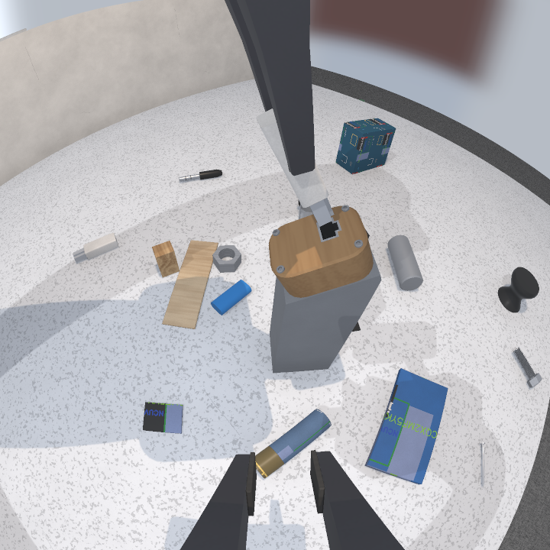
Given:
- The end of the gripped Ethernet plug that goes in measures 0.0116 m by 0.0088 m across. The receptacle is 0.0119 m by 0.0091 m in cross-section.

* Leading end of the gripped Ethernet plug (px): [322, 216]
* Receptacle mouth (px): [327, 229]
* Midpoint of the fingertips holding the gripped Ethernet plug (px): [294, 157]
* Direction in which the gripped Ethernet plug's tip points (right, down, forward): [0.42, 0.57, 0.71]
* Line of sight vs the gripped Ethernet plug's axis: 49.3°
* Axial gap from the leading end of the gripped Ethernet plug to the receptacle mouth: 9.2 mm
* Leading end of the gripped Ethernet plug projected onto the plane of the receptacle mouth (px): [327, 229]
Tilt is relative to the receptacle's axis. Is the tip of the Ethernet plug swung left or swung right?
It's swung right.
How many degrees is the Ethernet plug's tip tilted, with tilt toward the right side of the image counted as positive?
1.6°
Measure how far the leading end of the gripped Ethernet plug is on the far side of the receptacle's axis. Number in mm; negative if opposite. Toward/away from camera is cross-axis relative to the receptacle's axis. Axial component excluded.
-0.1
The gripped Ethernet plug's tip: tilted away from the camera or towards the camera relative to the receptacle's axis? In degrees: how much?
Towards, 2.1°
